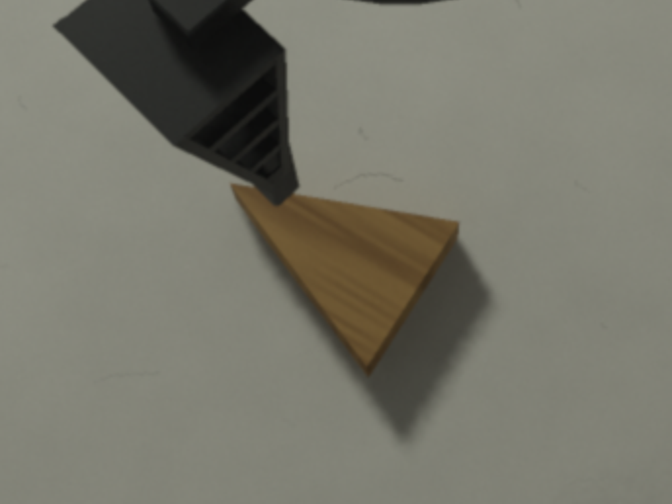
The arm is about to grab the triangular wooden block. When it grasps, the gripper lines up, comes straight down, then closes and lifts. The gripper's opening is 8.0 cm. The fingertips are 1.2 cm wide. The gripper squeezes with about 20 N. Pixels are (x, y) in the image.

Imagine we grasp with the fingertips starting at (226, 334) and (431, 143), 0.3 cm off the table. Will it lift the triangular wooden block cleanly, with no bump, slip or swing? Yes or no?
Yes
